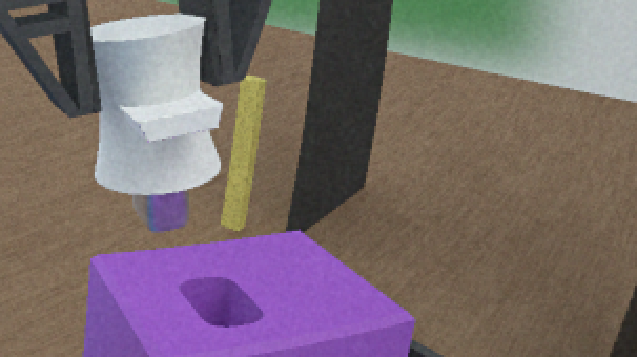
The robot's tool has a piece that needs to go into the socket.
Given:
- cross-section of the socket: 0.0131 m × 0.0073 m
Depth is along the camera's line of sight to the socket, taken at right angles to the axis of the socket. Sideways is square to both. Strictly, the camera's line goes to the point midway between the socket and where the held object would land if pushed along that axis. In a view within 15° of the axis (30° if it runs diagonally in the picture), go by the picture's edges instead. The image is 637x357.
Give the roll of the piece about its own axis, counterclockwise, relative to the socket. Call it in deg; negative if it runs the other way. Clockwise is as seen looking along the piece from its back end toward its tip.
-4
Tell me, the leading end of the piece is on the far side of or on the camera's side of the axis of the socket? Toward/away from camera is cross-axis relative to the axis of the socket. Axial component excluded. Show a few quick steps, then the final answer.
Tip at (161, 218), socket at (219, 300)
Gap along the axis ≈ 1.3 mm
Pushed straight in, it lands at (161, 226)
Its miss has a component of 71.6 px away from the camera
Scale that way ≈ 3.08 px/mm
Offset = 71.6 / 3.08 = 23.2 mm
Answer: far side
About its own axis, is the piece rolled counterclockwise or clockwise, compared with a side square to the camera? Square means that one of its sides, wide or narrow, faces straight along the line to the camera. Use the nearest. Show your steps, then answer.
Across its tip, its midline runs from (142, 222) to (180, 213)
Square to the camera, that would run from (141, 220) to (181, 215)
So it's rolled about 13° counterclockwise
Answer: counterclockwise
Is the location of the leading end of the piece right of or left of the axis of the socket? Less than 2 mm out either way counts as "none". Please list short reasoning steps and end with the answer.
Tip at (161, 218), socket at (219, 300)
Gap along the axis ≈ 1.3 mm
Pushed straight in, it lands at (161, 226)
Its miss has a component of 65.0 px left
Scale that way ≈ 7.72 px/mm
Offset = 65.0 / 7.72 = 8.4 mm
Answer: left
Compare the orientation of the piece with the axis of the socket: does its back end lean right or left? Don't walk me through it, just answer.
left
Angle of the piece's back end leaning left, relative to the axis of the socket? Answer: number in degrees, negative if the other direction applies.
9
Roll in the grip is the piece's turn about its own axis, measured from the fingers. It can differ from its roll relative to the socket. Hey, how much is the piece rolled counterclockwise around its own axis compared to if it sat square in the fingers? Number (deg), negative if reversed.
-4
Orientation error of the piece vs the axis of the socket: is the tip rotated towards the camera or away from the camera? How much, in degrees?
0°
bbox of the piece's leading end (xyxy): [137, 205, 187, 232]
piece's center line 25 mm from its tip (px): (142, 45)
